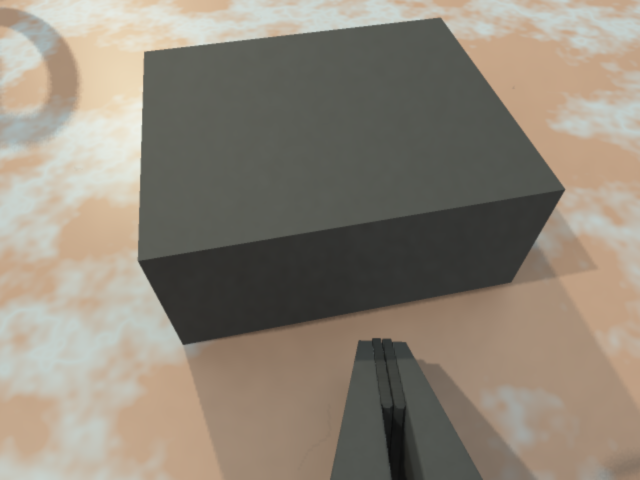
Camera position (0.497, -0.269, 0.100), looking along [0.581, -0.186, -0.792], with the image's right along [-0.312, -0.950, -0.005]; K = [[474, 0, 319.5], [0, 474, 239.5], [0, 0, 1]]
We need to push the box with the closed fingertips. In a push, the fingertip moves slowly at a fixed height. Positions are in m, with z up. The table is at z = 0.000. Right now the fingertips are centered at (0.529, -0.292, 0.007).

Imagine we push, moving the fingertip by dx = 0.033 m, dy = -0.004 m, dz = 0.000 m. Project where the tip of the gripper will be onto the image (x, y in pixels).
(342, 245)

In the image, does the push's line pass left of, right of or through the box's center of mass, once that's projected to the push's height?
Through it

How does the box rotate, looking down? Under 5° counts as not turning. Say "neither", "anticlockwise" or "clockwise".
neither

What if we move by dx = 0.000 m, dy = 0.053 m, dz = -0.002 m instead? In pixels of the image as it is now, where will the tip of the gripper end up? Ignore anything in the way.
(115, 462)
